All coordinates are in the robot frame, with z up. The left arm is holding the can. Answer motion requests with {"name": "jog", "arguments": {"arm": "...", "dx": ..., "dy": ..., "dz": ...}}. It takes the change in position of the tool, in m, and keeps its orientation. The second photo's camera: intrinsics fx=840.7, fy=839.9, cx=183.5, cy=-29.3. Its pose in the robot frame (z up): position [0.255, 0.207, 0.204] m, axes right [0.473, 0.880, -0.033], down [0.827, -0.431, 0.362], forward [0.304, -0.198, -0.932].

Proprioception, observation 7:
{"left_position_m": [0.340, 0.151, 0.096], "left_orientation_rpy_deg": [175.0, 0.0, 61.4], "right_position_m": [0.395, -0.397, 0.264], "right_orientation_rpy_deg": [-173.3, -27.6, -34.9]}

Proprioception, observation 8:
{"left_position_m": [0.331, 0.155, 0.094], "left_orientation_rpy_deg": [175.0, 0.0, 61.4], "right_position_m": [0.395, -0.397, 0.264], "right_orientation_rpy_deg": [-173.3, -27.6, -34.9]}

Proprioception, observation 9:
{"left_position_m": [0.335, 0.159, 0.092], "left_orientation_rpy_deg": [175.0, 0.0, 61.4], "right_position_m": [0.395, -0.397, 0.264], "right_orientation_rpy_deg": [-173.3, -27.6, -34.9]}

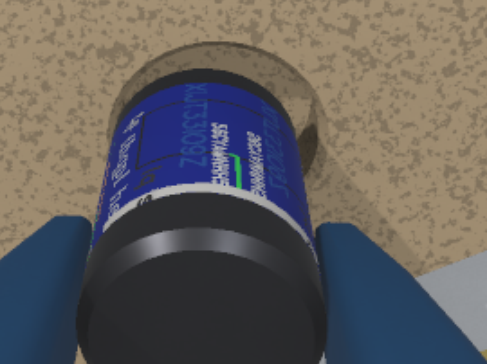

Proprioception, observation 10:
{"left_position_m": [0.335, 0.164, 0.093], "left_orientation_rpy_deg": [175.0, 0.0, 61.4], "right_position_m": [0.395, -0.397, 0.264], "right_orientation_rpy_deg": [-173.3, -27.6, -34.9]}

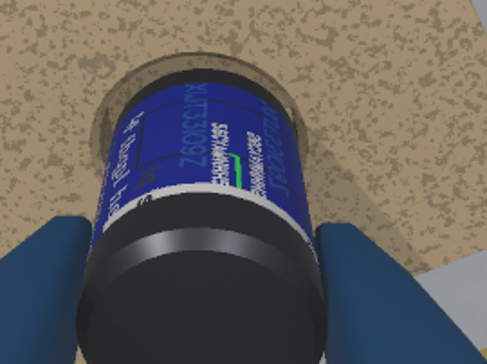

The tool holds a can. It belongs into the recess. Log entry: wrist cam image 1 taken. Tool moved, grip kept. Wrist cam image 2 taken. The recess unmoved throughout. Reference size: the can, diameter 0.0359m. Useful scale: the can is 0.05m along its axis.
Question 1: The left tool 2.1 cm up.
{"name": "jog", "arguments": {"arm": "left", "dx": 0.000, "dy": 0.000, "dz": 0.021}}
